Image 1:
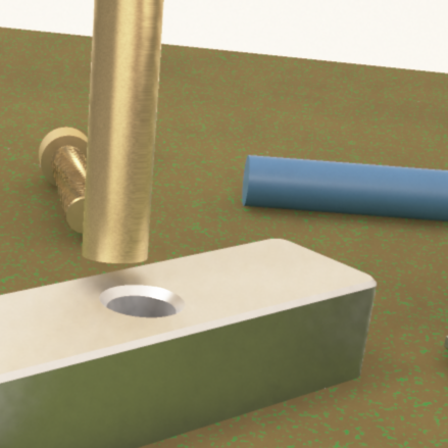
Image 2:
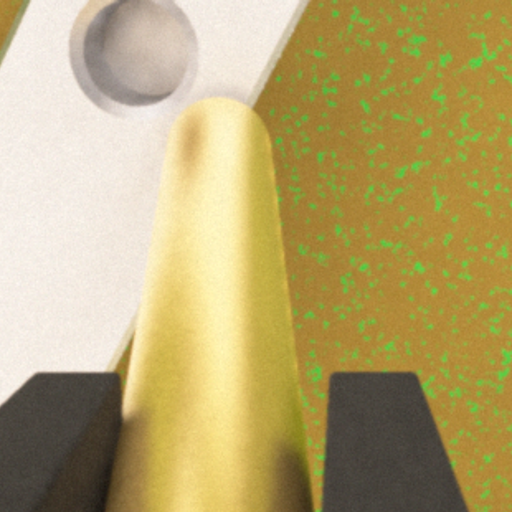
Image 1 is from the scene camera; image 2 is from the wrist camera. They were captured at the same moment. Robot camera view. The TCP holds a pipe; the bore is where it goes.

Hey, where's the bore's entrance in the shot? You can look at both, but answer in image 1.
(142, 300)
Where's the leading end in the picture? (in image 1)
(114, 256)
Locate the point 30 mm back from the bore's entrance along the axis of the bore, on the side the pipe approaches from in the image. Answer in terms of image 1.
(154, 165)
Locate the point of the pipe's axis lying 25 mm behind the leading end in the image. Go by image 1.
(120, 145)
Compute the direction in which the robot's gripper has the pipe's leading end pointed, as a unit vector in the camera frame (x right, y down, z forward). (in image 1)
[-0.05, 0.95, 0.31]
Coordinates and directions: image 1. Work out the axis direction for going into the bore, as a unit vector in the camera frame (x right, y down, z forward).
[-0.07, 0.90, 0.44]
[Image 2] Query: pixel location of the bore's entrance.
(134, 53)
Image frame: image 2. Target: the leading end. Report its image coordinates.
(219, 149)
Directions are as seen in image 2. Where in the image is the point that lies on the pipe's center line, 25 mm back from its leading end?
(218, 199)
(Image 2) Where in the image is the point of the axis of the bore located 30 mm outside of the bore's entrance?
(99, 69)
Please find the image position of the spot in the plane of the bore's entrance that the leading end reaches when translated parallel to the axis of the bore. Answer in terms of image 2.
(221, 146)
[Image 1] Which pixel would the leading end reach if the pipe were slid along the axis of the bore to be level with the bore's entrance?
(113, 271)
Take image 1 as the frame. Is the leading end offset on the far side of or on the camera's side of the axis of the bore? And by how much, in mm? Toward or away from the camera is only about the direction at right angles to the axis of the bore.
Far side, 16 mm
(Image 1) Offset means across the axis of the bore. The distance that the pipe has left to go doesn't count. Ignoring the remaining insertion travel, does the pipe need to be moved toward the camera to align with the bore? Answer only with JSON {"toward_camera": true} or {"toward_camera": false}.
{"toward_camera": true}
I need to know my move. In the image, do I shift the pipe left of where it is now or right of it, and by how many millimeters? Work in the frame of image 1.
Right of it, 7 mm
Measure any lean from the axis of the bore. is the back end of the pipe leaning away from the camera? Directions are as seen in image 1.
yes
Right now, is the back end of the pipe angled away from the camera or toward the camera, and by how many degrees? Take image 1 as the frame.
Away from the camera, 8 degrees
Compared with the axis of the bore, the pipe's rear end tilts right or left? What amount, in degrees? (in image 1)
Left, 1 degree
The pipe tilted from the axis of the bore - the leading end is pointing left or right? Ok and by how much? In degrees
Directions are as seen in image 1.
Right, 1 degree
